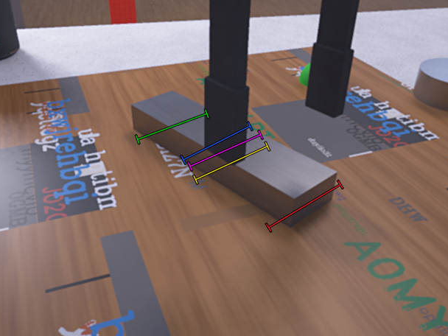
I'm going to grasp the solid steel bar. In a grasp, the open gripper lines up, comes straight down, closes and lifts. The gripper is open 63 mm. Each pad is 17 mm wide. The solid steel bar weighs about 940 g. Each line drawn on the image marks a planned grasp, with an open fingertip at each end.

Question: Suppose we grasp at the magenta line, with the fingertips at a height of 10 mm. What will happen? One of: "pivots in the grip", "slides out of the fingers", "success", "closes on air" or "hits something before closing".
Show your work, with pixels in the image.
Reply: Open fingertips: [190, 166] and [260, 134]
Way in: clear.
The fingers overlap it by 10 mm from their tips.
Width at the pads: 38 mm
Once gripped, the pads press on it head-on.
Weight: about 940 g
Center of mass: [221, 147], 5 mm horizontally from the middle of where it's gripped
The pads can hold that.
Answer: success
